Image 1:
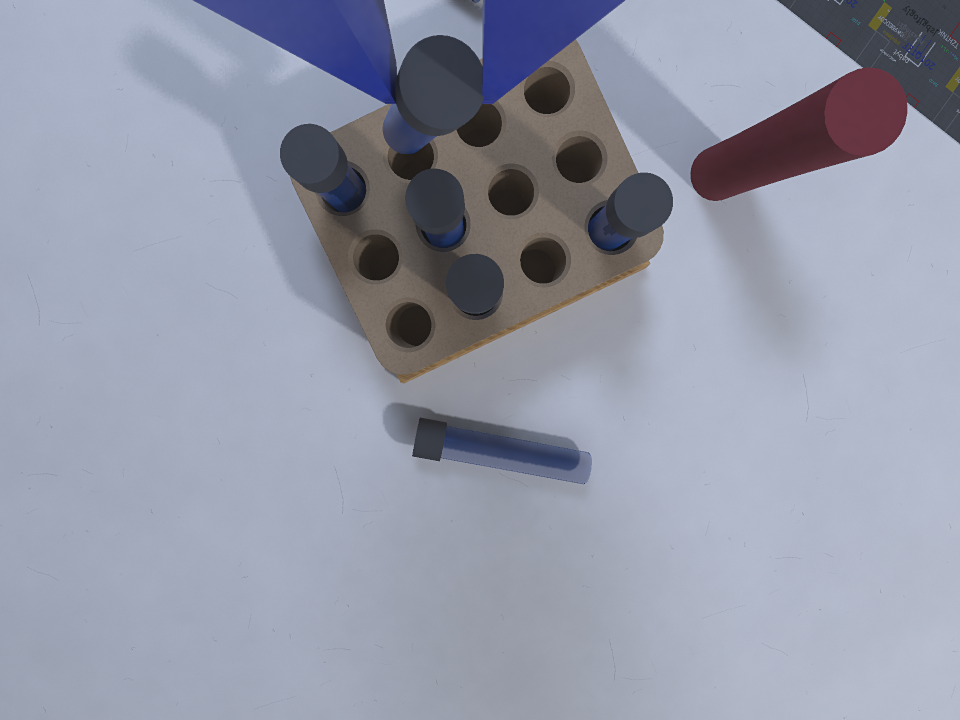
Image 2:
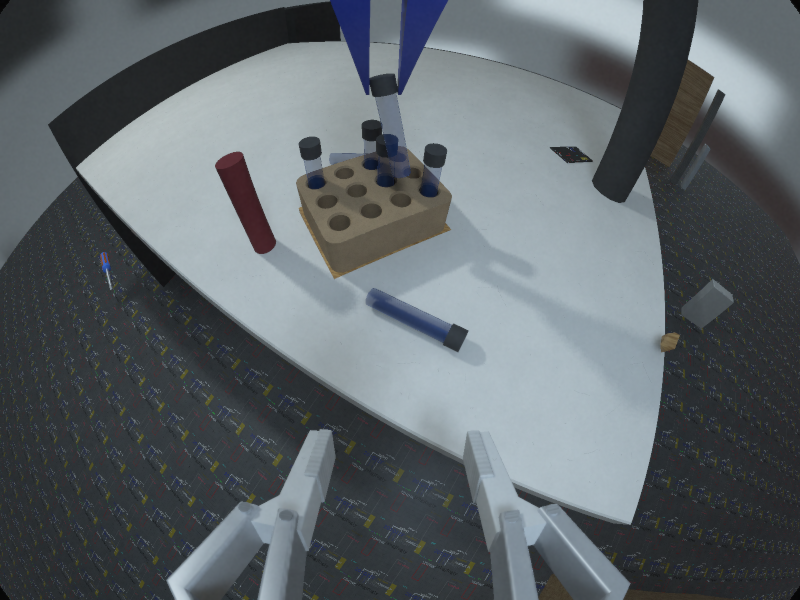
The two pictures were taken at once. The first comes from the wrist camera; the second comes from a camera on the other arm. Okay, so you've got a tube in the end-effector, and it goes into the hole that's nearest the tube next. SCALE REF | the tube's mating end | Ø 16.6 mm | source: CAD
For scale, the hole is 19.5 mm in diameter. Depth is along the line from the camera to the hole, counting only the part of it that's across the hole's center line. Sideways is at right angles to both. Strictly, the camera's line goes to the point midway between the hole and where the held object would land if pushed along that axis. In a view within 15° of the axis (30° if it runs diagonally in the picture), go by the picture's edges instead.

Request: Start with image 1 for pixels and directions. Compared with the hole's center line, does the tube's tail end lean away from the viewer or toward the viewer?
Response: Toward

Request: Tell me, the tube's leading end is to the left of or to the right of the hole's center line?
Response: Right

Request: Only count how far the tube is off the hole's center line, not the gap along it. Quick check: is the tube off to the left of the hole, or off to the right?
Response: It's off to the right.
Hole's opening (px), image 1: (410, 155)
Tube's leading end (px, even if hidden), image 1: (405, 130)
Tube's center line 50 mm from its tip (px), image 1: (421, 109)
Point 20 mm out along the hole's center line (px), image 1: (404, 140)
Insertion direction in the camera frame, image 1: [0.00, -0.04, 1.00]
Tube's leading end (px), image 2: (401, 174)
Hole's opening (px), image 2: (401, 198)
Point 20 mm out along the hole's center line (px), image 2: (402, 183)
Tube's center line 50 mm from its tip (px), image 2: (391, 122)
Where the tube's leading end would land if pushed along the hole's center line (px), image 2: (399, 198)
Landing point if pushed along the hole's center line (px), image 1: (414, 155)
